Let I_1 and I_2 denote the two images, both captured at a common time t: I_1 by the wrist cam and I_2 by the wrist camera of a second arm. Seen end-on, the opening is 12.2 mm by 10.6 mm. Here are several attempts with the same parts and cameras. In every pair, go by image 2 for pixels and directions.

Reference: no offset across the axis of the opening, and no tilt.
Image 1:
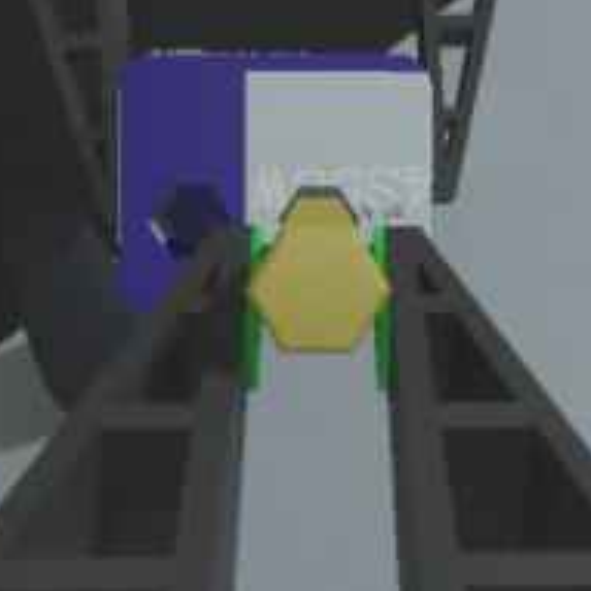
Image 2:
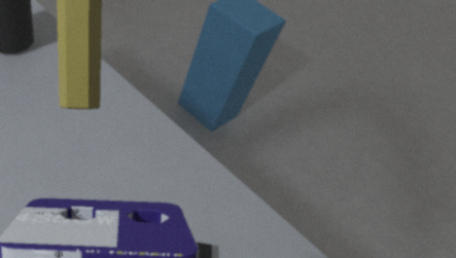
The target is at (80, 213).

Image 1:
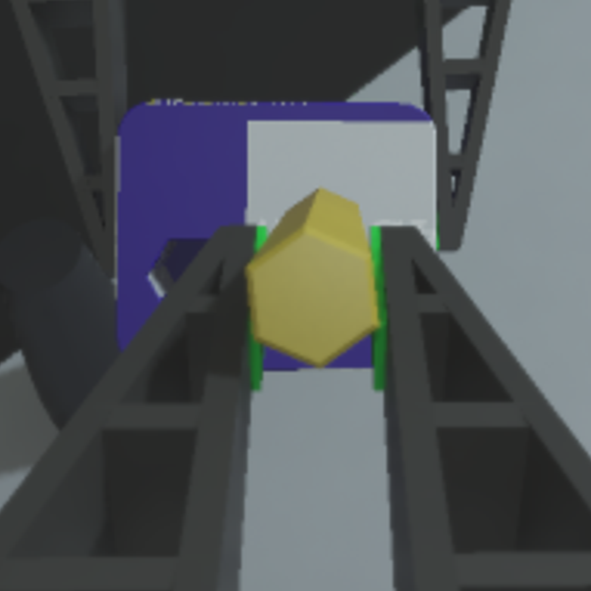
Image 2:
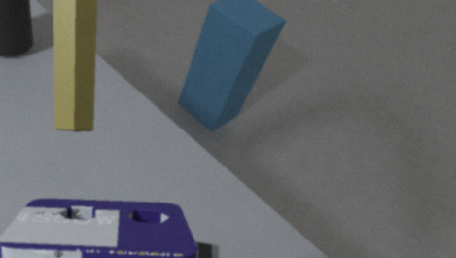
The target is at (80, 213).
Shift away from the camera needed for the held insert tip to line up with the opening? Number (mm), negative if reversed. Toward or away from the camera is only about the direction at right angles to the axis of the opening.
8.4
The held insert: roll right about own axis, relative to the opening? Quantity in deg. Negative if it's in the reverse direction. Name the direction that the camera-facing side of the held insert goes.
-23.7

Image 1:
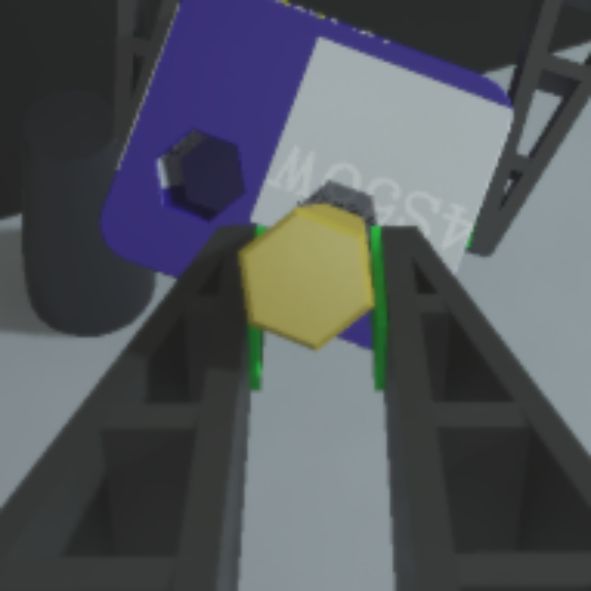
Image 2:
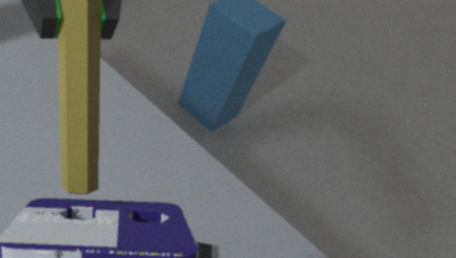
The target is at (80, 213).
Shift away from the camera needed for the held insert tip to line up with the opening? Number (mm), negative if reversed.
-1.8
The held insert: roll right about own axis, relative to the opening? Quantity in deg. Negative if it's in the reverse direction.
-1.1

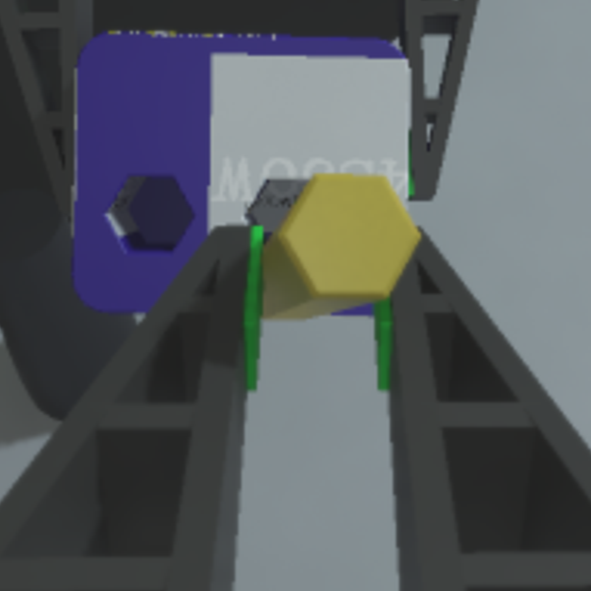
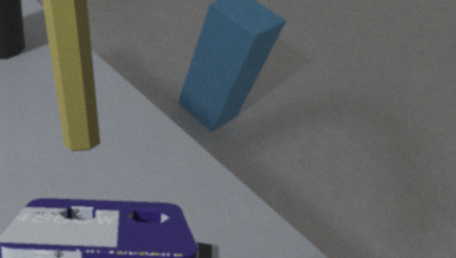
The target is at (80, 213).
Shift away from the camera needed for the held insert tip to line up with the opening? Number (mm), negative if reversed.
-7.5
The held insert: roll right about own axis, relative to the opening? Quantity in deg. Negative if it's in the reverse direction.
1.0
